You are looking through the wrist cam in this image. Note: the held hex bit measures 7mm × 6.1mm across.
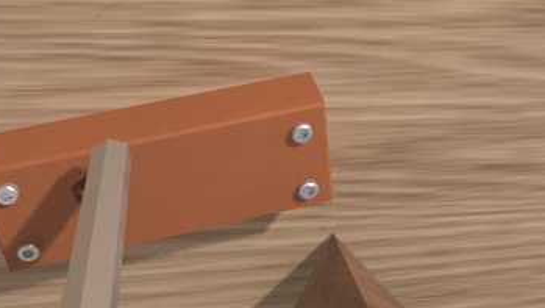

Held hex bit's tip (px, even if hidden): (112, 153)
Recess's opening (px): (89, 191)
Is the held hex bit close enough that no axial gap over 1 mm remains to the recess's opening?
No
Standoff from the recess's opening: 6.7 mm
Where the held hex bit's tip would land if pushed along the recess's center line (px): (115, 131)
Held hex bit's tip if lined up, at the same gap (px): (85, 216)
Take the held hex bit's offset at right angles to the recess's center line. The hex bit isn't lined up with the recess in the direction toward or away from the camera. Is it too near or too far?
Too near
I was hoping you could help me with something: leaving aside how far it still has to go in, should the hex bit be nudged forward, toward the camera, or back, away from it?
back
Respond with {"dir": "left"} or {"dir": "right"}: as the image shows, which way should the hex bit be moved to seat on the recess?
{"dir": "left"}
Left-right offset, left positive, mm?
-2.8 mm
